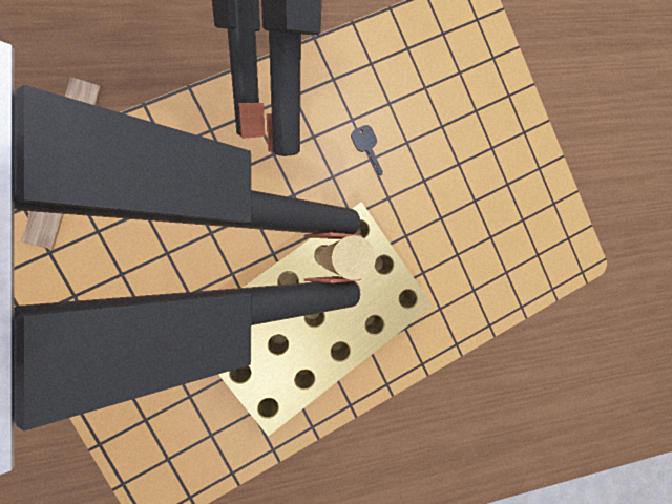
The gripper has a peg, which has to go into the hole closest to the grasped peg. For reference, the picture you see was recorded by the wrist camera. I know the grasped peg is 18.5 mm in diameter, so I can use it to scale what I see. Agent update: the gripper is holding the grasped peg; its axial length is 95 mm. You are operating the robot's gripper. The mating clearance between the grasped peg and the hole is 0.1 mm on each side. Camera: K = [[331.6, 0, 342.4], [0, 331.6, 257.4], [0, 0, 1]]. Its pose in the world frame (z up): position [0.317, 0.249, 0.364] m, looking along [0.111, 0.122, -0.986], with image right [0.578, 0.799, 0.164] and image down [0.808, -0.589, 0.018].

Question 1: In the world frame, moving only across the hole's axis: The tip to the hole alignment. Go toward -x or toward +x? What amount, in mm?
+x, 1.6 mm
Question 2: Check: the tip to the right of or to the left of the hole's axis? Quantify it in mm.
Left, 4.1 mm
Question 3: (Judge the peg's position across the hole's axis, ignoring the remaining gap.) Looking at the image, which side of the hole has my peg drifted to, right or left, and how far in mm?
Left, 4.1 mm
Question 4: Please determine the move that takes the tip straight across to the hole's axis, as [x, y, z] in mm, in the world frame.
[1.6, 3.9, 0.0]
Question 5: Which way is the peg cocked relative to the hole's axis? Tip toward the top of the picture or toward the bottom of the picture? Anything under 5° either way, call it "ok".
ok
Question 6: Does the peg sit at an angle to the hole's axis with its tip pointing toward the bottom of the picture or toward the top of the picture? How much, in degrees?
Down, 1°
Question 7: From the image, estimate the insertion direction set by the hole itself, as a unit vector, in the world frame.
[0.00, 0.00, -1.00]
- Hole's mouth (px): (324, 255)
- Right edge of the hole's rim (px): (334, 255)
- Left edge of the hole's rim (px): (314, 255)
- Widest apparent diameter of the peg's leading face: 26 px
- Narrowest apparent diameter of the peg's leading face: 26 px
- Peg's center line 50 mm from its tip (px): (341, 257)
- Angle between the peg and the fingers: 47°
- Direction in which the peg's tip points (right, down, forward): [-0.13, 0.00, 0.99]
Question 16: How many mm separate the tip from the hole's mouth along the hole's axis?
Hard to tell when looking along the axis: roughly 81 to 114 mm. A look from the side would settle it.
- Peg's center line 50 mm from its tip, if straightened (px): (344, 259)
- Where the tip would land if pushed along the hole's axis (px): (320, 256)
